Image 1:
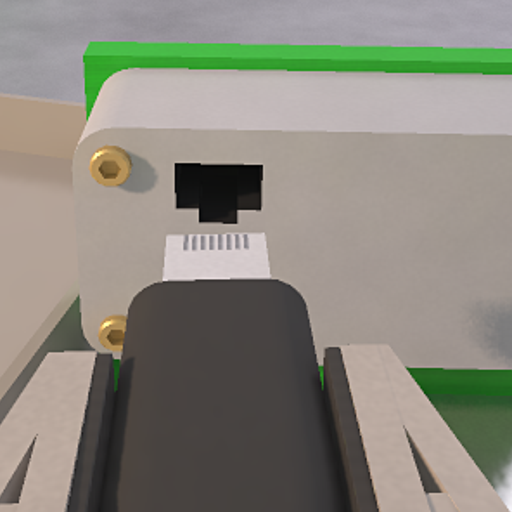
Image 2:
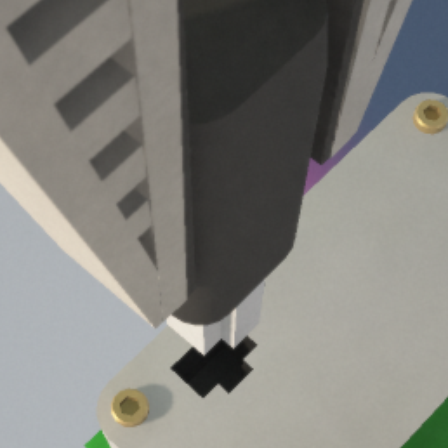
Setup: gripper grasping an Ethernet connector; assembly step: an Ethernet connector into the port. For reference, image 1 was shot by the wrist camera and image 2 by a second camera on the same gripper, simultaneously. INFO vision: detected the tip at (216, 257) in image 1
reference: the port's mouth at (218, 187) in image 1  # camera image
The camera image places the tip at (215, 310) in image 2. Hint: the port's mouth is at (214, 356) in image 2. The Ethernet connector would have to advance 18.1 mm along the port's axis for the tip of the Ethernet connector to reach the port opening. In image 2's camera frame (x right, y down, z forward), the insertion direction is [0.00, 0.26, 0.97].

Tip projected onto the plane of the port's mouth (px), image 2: (214, 355)
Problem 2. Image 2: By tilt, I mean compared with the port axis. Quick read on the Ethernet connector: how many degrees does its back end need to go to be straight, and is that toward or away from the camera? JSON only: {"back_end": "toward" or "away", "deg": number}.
{"back_end": "toward", "deg": 3}
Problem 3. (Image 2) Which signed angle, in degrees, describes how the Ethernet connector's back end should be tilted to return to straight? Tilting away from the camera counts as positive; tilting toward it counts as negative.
-3°
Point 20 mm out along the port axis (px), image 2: (214, 305)
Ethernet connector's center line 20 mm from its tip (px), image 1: (218, 360)
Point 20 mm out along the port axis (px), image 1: (214, 266)
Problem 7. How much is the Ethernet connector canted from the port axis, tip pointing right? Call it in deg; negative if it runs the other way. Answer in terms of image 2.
0
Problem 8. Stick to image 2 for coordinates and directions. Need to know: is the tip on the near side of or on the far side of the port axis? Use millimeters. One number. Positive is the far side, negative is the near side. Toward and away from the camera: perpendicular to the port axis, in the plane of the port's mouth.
+0.1
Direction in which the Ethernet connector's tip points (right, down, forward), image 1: [-0.01, -0.35, 0.94]
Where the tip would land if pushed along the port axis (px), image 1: (219, 187)
